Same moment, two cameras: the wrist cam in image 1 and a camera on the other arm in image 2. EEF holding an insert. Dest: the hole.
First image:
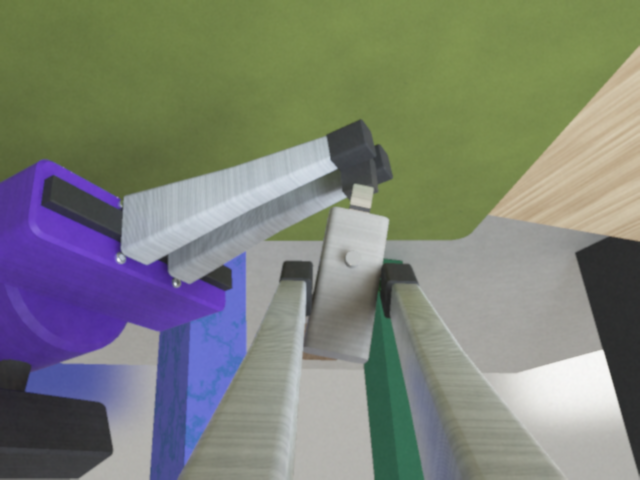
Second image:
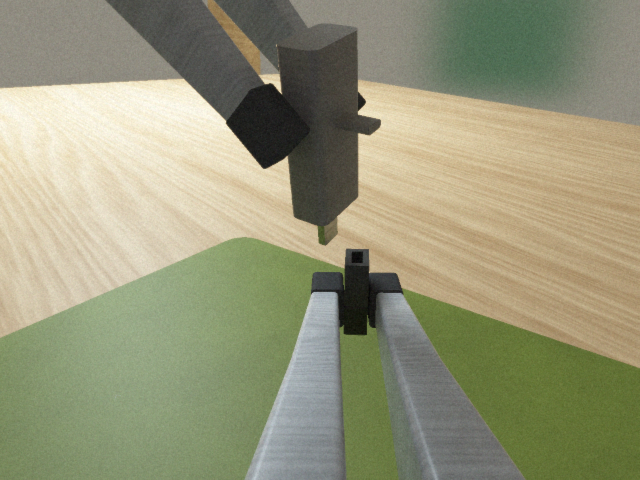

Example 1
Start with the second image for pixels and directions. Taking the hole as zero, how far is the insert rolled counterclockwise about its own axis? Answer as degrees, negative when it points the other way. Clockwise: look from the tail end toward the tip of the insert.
-30
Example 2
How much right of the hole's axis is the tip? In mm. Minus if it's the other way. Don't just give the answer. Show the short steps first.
Tip at [328, 239], hole at [357, 257]
Gap along the axis ≈ 3.8 mm
Pushed straight in, it lands at [328, 250]
Its miss has a component of 29.0 px left
Scale that way ≈ 3.33 px/mm
Offset = 29.0 / 3.33 = 8.7 mm
=> -8.7
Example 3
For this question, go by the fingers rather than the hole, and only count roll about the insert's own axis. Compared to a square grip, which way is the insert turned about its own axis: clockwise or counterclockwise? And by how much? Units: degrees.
4° clockwise
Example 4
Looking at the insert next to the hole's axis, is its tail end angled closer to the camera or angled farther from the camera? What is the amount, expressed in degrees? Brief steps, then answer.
If it were straight, the insert would be seen about 67° from end-on
It's seen about 53° from end-on
Its tail end leans 67 - 53 = 14° closer to the camera, so its tip points farther from the camera
=> 14° closer
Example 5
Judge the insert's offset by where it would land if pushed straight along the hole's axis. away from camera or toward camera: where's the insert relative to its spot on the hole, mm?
away from camera, 4.3 mm
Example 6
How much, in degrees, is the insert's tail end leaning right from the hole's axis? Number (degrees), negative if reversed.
-2
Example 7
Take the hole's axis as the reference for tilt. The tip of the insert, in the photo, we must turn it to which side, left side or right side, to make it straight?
left
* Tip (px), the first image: [363, 187]
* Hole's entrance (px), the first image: [360, 192]
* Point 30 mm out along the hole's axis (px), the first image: [367, 266]
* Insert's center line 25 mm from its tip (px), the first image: [351, 252]
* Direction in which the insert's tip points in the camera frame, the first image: [0.18, -0.91, 0.37]
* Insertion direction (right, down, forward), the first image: [-0.05, -0.90, 0.44]
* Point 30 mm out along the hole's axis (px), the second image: [360, 157]
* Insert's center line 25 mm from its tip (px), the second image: [324, 165]
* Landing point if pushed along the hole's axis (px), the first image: [362, 177]
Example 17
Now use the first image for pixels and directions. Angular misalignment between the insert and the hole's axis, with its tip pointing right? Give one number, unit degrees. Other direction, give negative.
14
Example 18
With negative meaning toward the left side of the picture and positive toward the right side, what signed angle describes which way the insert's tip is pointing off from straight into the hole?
+14°
